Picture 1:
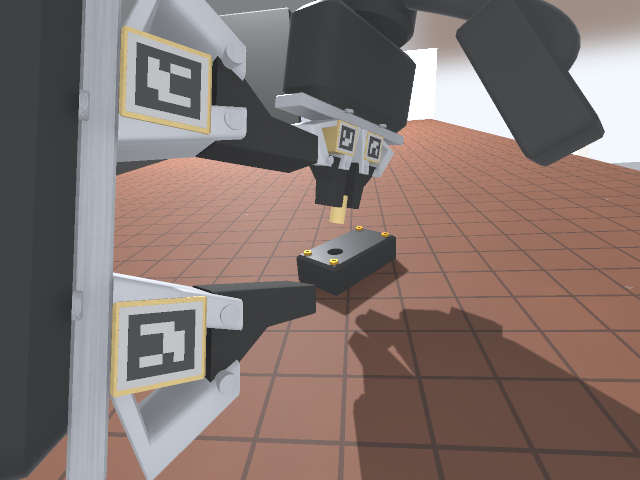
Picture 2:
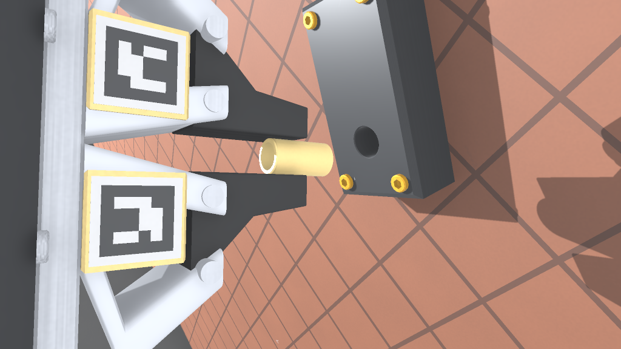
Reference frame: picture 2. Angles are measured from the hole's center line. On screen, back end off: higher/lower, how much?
Higher, 18°
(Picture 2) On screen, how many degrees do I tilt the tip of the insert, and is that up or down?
18°, up
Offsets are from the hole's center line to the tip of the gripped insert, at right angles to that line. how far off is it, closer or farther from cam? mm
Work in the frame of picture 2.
closer, 3 mm
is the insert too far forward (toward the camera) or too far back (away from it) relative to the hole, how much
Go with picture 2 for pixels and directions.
too far forward, 3 mm
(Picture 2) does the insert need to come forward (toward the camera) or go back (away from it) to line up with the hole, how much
back, 3 mm
